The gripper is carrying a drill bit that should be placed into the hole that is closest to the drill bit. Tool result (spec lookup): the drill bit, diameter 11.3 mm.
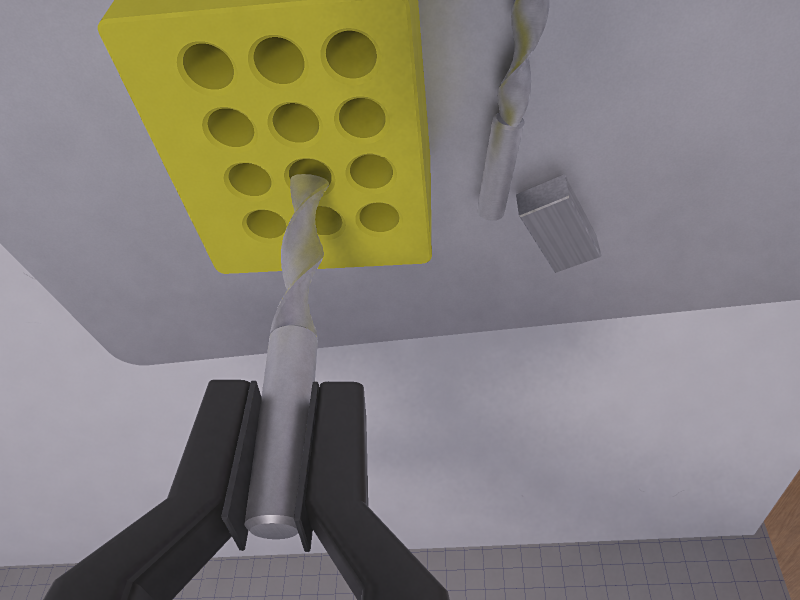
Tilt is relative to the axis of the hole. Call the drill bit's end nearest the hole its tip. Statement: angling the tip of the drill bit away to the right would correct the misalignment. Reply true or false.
true
